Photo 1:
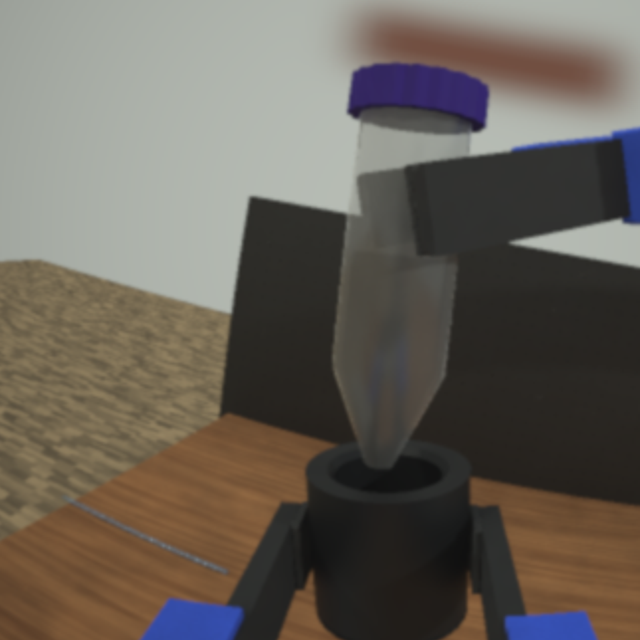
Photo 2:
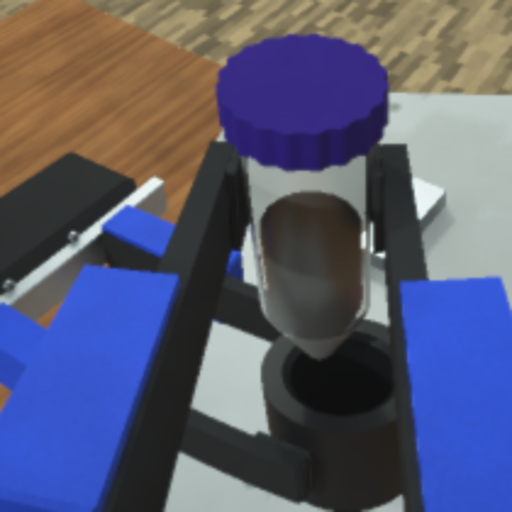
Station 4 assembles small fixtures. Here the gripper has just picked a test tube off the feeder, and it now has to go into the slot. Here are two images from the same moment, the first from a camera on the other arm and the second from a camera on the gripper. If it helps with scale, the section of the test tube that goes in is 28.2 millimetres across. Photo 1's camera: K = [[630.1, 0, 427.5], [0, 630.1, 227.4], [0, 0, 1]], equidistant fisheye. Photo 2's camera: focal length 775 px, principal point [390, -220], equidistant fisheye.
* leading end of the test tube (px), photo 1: [378, 464]
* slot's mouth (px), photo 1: [388, 467]
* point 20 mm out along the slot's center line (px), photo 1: [387, 398]
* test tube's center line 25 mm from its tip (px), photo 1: [388, 371]
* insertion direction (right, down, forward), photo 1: [0.00, 1.00, 0.02]
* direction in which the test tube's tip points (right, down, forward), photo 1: [-0.11, 0.99, -0.03]
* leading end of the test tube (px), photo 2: [319, 349]
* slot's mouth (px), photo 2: [342, 371]
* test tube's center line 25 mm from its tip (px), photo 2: [315, 298]
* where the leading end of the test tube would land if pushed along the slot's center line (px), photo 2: [320, 358]
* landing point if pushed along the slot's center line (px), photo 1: [378, 478]

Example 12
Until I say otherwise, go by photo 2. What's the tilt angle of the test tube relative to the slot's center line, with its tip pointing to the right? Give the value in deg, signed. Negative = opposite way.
0.4

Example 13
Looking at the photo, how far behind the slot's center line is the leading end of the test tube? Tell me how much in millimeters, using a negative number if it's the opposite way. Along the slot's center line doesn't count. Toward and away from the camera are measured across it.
5.3

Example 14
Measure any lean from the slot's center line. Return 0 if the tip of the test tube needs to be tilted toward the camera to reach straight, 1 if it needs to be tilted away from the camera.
0

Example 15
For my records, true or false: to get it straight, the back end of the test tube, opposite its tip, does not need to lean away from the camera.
False

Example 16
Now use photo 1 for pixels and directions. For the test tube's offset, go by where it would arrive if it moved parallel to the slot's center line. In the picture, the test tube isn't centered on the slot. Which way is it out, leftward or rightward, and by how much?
Leftward, 2.5 mm

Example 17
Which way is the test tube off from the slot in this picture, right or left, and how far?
Left, 2.5 mm
